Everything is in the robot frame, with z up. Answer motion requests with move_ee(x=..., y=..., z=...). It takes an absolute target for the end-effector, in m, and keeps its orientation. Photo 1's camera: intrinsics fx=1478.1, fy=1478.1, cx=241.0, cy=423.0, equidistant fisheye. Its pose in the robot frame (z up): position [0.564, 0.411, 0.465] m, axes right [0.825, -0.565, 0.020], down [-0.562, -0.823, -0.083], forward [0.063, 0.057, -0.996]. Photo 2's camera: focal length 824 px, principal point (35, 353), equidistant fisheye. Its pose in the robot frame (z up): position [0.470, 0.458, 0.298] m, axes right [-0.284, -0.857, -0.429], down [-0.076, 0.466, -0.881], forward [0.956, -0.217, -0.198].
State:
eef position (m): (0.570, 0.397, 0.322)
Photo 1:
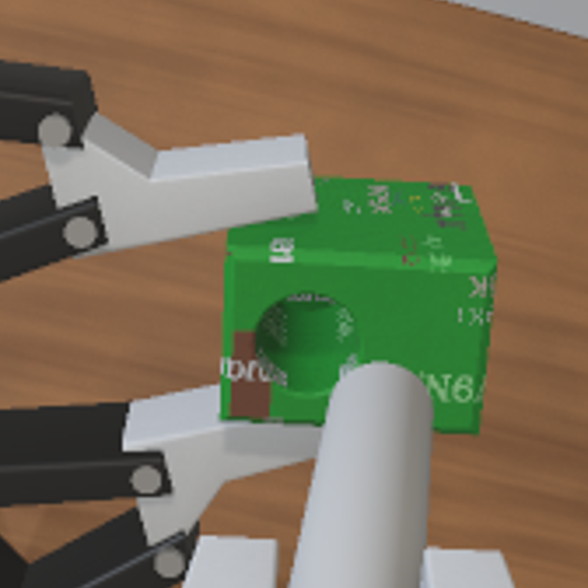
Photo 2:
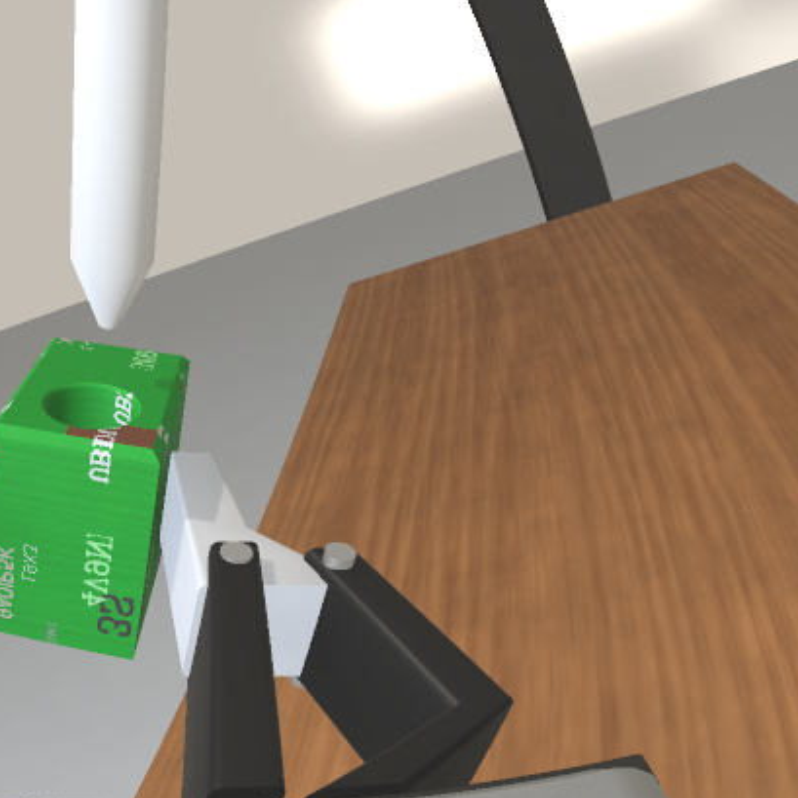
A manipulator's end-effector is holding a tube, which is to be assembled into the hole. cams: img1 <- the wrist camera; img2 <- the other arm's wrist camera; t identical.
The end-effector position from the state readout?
(0.570, 0.397, 0.322)
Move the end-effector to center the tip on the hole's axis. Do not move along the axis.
move_ee(x=0.562, y=0.403, z=0.321)
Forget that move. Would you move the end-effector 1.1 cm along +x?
move_ee(x=0.581, y=0.397, z=0.322)
